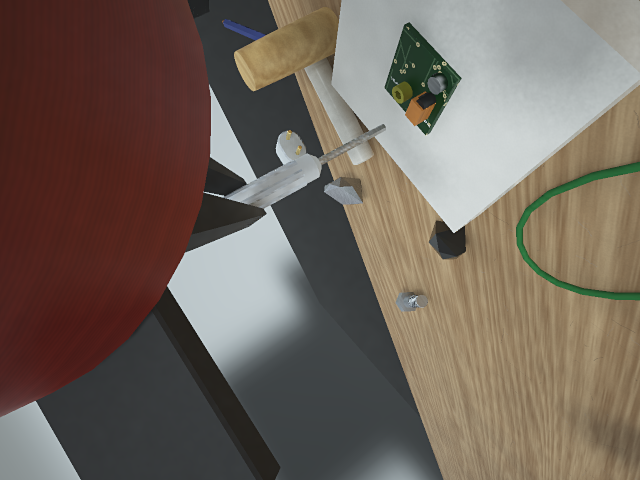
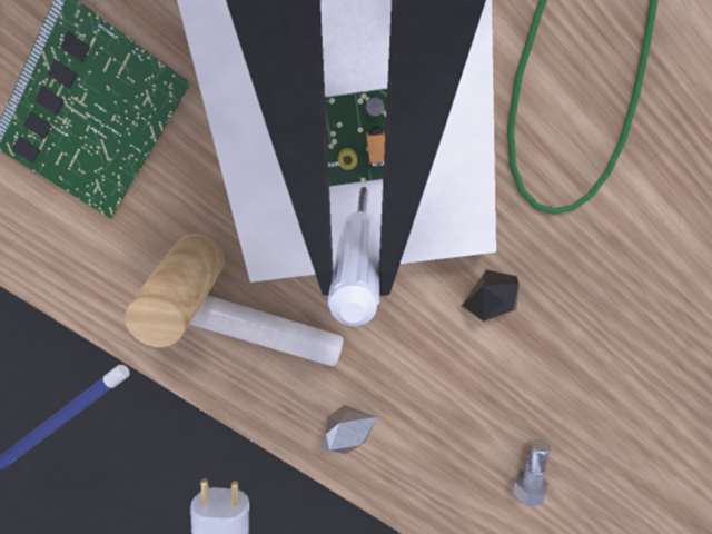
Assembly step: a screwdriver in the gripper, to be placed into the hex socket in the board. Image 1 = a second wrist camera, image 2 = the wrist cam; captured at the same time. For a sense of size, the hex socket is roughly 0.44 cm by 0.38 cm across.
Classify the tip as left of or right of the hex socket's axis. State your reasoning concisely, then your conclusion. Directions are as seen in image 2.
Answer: Tip at [364, 190], hex socket at [347, 160]
Gap along the axis ≈ 9.1 mm
Pushed straight in, it lands at [363, 183]
Its miss has a component of 16.3 px right
Scale that way ≈ 2.34 px/mm
Offset = 16.3 / 2.34 = 7.0 mm
Answer: Right
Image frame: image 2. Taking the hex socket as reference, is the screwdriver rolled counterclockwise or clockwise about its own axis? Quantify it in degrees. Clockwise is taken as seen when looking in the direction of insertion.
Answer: Hard to tell from this view: probably between 35° clockwise and 4° clockwise. A closer look or another angle would help.
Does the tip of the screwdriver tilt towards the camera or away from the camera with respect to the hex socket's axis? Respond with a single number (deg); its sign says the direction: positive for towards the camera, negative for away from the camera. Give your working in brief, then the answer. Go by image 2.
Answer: Tip at [364, 190]
50 mm back along its center line: [359, 239]
If it were straight, that would be at [366, 235]
The difference has a component of 3.5 px away from the camera
At about 2.83 px/mm, that's 3.5 / 2.83 = 1.2 mm
Its rear end leans asin(1.2 / 50) = 1° that way, so its tip points towards the camera
Answer: +1
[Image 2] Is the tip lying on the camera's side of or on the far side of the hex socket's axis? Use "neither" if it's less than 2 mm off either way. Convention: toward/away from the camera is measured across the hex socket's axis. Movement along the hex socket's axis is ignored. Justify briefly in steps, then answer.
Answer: Image 2: tip at [364, 190], hex socket at [347, 160]
Image 1: tip at [384, 126], hex socket at [397, 95]
Let g be the gap along the axis, d the offset away from image 2's camera, and s the offset to the right in image 2
s ≈ 7.0 mm
In image 2 it looks 11.6 mm out along the axis: 0.24 g + 0.97 d - 0.06 s = 11.6
In image 1 it looks 11.7 mm out along the axis: 0.84 g + 0.52 d - 0.17 s = 11.7
Solving: g = 9.1 mm, d = 10.1 mm
Answer: Far side
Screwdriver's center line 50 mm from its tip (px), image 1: [294, 175]
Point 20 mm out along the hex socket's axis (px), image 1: [363, 114]
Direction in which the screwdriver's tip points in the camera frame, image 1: [0.84, -0.50, 0.21]
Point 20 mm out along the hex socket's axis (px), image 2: [346, 173]
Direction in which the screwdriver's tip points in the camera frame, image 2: [0.04, -0.46, 0.89]
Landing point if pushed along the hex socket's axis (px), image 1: [398, 118]
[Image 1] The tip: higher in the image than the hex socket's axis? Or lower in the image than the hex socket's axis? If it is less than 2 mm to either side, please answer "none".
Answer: Lower
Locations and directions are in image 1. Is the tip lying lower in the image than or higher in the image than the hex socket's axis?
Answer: Lower
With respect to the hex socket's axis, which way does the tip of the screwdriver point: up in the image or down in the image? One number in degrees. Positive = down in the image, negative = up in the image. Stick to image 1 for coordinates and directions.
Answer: +2
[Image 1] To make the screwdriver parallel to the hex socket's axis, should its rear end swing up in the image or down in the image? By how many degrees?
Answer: Down, 2°
